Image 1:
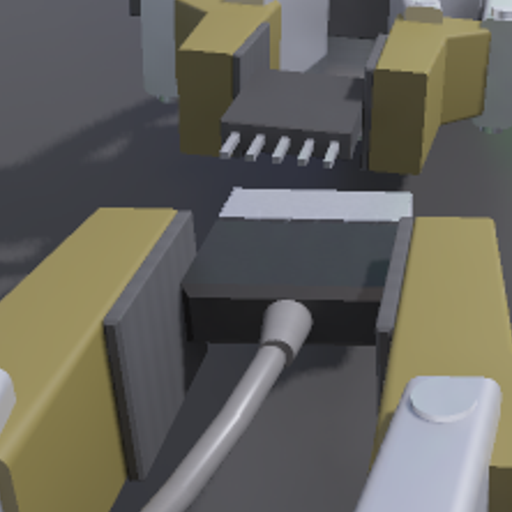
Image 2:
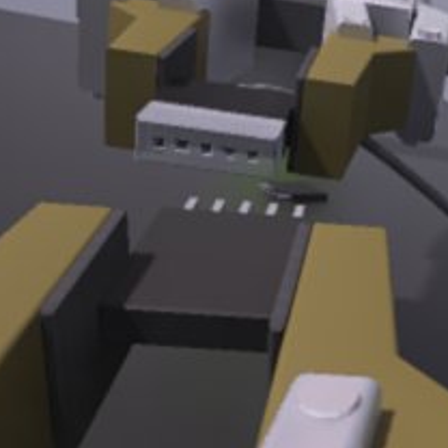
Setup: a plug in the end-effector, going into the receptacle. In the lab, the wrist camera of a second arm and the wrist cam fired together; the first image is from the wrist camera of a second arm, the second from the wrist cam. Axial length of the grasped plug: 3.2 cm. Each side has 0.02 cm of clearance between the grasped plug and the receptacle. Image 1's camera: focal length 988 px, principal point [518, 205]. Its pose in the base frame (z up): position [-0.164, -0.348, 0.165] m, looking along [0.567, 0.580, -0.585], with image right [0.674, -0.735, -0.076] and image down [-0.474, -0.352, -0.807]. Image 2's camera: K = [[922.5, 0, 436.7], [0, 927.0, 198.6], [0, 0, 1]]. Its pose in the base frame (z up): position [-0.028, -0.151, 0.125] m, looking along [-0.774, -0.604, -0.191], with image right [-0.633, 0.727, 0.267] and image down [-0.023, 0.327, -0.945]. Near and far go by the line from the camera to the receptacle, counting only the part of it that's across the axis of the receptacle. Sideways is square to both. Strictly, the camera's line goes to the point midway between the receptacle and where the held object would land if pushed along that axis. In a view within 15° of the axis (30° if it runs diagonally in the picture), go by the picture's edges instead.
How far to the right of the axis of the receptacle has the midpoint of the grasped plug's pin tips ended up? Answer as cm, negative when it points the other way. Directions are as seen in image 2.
0.87
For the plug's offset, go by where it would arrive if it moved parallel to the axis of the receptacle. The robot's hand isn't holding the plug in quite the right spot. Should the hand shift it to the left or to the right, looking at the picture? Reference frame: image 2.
It should shift it to the left.
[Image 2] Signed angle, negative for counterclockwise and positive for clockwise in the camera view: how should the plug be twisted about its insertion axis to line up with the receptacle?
4.2°
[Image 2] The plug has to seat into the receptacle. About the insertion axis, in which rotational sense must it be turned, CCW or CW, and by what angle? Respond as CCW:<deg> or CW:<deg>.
CW:4.2
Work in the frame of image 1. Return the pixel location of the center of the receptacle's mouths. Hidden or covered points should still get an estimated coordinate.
[325, 215]
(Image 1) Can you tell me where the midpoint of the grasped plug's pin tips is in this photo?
[275, 160]
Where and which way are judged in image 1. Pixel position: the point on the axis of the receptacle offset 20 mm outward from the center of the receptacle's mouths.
[347, 152]
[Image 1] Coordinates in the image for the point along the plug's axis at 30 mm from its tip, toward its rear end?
[312, 89]
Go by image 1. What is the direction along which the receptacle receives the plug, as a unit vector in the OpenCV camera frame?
[0.02, 0.43, -0.90]
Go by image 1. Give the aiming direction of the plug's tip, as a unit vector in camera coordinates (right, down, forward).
[0.02, 0.43, -0.90]
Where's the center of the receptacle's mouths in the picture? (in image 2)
[205, 149]
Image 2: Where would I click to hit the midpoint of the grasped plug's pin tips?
[247, 205]
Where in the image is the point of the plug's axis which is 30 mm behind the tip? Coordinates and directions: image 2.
[195, 320]
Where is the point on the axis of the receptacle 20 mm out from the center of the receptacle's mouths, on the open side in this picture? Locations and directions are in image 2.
[171, 201]
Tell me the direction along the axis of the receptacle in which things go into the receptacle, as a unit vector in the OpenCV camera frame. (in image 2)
[-0.01, -0.38, 0.92]
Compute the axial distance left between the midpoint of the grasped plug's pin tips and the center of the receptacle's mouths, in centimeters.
1.73 cm
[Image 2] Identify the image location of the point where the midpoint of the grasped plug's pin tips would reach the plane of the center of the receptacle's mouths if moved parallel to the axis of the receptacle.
[268, 160]
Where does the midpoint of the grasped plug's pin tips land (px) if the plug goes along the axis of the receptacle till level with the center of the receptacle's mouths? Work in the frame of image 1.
[247, 215]
